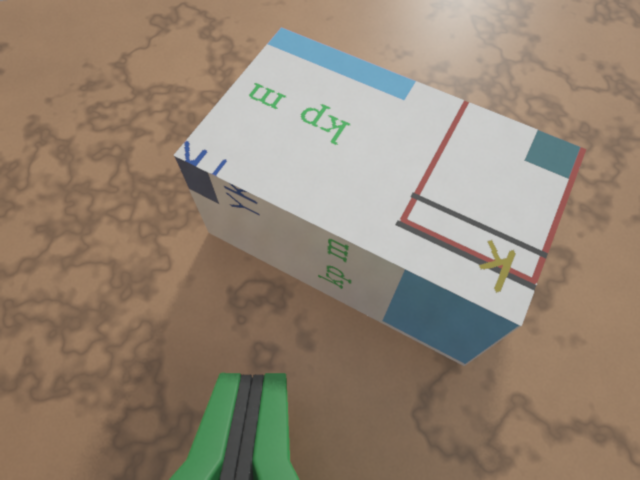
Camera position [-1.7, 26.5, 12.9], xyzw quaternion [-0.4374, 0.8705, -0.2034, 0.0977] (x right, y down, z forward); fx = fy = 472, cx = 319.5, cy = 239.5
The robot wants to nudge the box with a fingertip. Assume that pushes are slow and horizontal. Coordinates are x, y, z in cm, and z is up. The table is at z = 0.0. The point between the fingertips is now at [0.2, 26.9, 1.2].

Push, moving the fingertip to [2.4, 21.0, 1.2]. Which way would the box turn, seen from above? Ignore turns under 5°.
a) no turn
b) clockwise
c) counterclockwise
c

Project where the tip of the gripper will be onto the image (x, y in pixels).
[388, 213]
